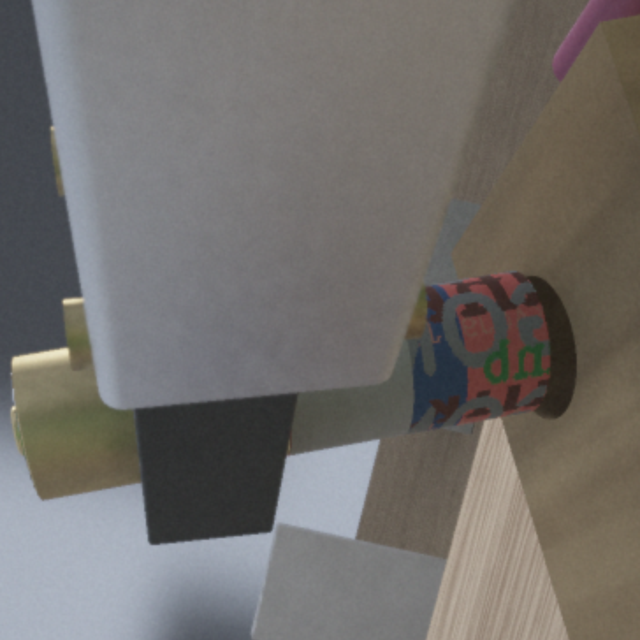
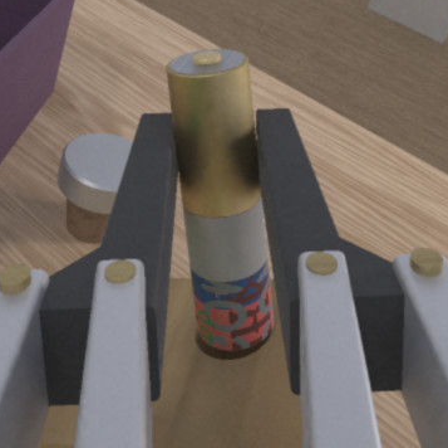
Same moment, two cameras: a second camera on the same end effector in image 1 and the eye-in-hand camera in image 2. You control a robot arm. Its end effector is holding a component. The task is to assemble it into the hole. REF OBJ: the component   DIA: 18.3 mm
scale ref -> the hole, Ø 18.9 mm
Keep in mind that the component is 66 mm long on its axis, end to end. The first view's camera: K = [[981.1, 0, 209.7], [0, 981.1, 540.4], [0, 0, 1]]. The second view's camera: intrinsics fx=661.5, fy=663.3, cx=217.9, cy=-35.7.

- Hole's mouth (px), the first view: (539, 348)
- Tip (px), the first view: (521, 342)
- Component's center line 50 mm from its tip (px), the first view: (143, 409)
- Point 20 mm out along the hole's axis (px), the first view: (394, 380)
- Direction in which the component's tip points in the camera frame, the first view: [0.98, -0.18, 0.05]
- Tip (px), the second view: (235, 322)
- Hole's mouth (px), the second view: (233, 328)
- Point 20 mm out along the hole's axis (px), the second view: (220, 255)
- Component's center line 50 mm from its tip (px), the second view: (214, 124)
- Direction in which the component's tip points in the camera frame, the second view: [0.10, 0.98, 0.17]
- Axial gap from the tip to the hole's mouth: 2.5 mm
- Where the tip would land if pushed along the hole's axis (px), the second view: (237, 331)
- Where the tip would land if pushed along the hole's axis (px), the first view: (539, 338)

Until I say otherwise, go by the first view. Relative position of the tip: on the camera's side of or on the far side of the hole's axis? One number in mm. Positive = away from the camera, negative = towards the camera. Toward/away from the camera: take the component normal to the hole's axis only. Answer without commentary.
-0.6

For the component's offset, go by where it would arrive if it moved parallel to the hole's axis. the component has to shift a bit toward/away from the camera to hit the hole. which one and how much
away, 0.6 mm

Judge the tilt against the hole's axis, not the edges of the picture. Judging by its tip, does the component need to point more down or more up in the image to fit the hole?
up

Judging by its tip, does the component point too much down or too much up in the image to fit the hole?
down

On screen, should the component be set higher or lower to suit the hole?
lower

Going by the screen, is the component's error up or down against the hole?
The error is up on the screen.

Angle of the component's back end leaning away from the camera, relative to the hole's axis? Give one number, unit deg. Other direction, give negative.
3

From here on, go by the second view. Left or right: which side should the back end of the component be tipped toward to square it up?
Left

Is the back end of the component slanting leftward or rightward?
It slants rightward.
